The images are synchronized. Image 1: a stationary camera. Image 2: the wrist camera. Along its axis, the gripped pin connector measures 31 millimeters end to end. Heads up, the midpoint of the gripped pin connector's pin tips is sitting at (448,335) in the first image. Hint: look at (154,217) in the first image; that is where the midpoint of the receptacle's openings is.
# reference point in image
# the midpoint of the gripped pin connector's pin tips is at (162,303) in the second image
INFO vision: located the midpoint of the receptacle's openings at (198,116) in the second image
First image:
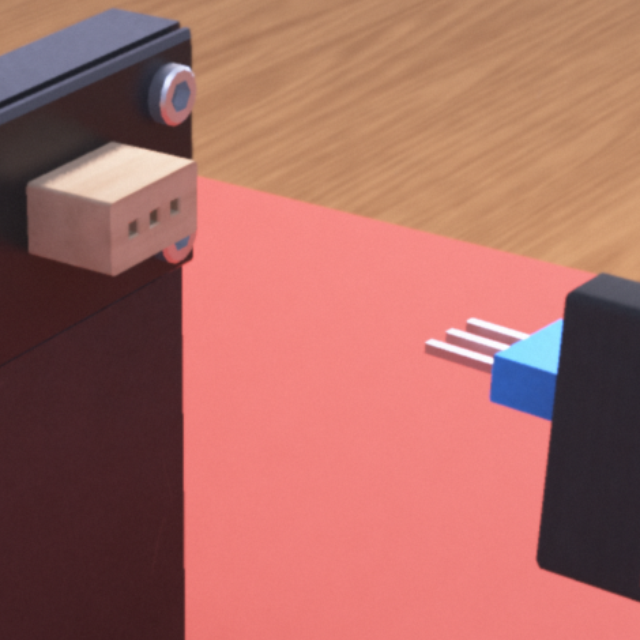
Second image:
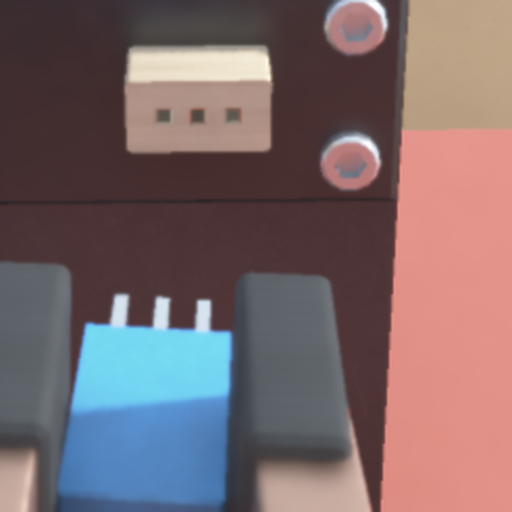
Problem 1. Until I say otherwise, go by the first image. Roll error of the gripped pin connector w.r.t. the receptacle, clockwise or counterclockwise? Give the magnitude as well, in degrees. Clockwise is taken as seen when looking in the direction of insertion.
Clockwise, 3°
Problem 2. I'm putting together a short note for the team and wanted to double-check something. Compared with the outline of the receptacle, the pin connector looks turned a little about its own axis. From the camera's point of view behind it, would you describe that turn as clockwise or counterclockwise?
Clockwise
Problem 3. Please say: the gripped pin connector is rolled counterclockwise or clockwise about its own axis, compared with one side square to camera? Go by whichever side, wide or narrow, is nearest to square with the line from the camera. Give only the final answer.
Counterclockwise
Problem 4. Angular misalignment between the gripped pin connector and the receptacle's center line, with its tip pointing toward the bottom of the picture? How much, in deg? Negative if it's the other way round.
-2
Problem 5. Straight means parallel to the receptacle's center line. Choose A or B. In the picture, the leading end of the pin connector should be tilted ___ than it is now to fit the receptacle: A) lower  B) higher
A
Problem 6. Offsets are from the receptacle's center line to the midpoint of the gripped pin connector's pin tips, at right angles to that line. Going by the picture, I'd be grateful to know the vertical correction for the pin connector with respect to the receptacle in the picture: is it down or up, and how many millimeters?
Up, 4 mm
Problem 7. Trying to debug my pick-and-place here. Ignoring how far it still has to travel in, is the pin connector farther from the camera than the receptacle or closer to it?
Closer
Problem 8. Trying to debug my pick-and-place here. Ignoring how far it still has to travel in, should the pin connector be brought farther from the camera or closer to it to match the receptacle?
Farther
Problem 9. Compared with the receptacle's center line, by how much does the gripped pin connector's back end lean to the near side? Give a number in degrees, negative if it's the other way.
1
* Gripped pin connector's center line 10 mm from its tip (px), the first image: (545,365)
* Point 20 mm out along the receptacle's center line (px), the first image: (327,260)
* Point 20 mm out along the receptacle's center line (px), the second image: (198,198)
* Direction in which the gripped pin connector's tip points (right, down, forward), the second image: [0.05, -0.53, 0.85]
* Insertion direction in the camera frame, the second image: [0.02, -0.50, 0.86]
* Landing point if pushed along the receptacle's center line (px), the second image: (168,142)
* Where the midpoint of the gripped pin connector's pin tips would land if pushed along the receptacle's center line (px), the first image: (137,254)
